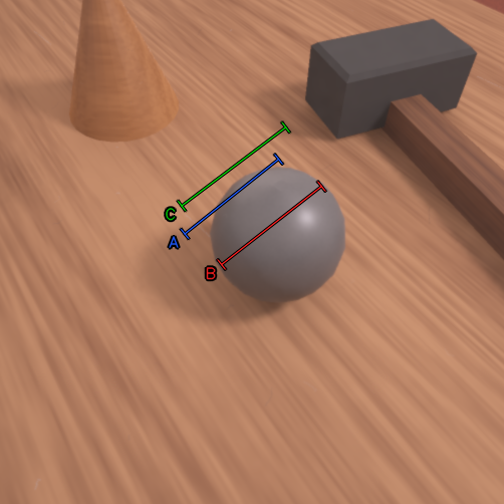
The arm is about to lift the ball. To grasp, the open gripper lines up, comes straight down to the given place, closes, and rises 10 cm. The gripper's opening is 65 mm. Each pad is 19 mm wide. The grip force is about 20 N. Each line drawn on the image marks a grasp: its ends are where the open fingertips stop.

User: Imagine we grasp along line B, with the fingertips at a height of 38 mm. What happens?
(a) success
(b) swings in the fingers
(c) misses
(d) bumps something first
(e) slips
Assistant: a
